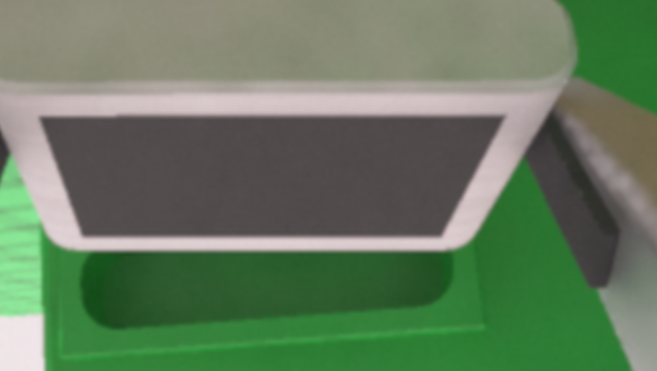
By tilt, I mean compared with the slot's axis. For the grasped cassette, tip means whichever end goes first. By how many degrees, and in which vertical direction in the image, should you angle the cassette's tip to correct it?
11.9° up
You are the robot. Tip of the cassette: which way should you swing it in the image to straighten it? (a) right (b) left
a
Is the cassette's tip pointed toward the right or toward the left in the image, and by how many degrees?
Toward the left, 5.9°
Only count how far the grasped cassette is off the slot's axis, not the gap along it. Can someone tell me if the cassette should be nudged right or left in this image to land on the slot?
It should be nudged left.
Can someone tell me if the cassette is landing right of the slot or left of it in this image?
It's landing right of it.
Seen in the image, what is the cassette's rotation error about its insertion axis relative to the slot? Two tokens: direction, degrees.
clockwise 3.3
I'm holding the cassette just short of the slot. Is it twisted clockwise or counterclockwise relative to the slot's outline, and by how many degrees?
Clockwise, 3.3 degrees.
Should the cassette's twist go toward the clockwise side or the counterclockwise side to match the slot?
counterclockwise
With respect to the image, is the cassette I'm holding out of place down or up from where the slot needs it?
up
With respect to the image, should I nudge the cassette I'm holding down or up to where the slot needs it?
down
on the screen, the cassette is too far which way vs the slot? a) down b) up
b
